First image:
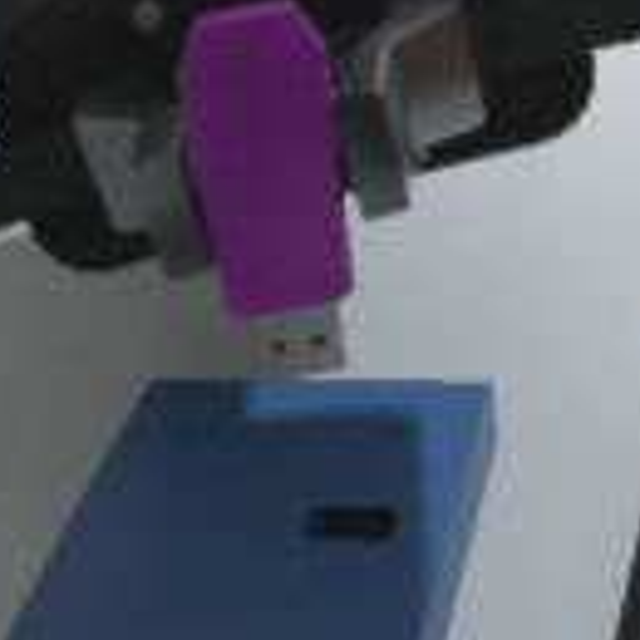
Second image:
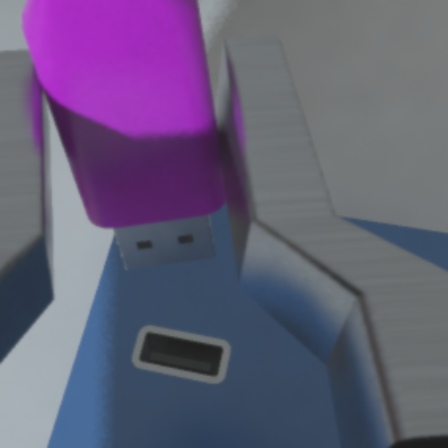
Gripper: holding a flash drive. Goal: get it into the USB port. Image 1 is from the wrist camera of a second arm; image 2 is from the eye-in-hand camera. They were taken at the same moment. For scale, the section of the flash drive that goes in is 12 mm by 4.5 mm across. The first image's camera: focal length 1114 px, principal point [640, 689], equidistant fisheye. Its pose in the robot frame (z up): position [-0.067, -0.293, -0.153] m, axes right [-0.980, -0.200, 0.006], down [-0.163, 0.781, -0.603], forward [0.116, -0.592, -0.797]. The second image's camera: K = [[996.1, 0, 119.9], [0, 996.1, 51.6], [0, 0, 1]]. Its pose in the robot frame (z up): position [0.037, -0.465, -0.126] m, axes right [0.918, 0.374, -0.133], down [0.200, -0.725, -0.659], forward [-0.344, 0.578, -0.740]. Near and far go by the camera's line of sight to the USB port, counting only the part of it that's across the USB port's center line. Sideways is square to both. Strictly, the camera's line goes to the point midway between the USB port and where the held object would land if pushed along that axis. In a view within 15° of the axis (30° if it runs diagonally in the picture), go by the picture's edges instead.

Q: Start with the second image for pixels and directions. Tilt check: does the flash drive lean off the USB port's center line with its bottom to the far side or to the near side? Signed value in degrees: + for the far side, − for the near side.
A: -1
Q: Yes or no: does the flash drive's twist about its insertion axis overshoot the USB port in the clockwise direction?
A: No
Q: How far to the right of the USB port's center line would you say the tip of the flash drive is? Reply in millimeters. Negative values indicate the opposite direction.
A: 1
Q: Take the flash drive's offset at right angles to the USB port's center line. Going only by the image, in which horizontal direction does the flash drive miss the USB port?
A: Rightward
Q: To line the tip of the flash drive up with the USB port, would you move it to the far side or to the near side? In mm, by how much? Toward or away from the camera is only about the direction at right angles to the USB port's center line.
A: 0 mm
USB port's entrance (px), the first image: [351, 523]
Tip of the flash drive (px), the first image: [304, 368]
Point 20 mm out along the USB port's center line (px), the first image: [327, 425]
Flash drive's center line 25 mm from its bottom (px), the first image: [275, 212]
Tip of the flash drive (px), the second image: [169, 250]
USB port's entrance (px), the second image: [181, 354]
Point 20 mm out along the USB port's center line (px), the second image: [168, 292]
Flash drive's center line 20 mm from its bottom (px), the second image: [147, 162]
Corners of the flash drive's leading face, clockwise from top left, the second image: [123, 241], [212, 229], [216, 258], [125, 271]
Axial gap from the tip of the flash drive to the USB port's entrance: 31 mm
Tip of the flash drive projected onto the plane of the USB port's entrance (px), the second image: [188, 351]
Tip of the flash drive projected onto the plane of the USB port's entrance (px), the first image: [343, 525]
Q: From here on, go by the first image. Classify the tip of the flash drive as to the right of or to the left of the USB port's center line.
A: Left
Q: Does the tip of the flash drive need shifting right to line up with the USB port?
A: Yes
